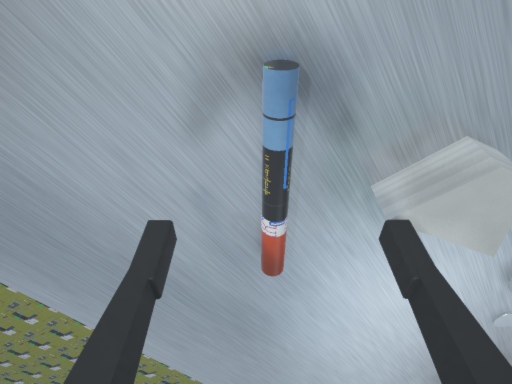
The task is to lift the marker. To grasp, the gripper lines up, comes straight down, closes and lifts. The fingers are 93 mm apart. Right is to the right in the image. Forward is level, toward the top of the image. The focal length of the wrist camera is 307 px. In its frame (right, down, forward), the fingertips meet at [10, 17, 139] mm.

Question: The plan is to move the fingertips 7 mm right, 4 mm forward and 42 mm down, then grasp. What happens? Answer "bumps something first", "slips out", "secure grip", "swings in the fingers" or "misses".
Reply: secure grip

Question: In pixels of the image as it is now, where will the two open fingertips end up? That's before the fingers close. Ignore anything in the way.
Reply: [201, 169] and [370, 169]

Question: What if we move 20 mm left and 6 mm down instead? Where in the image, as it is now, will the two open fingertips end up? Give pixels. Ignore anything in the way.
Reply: [135, 221] and [335, 221]

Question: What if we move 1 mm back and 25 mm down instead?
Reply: [185, 196] and [364, 196]
